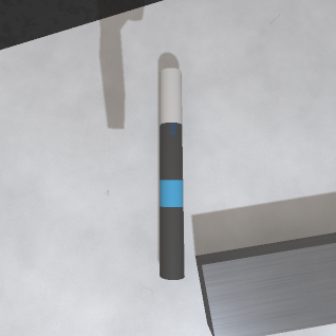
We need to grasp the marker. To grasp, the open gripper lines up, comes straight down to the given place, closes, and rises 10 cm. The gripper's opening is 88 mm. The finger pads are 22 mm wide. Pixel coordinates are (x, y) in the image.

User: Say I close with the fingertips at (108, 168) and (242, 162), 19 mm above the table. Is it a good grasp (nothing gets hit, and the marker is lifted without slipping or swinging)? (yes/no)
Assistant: no
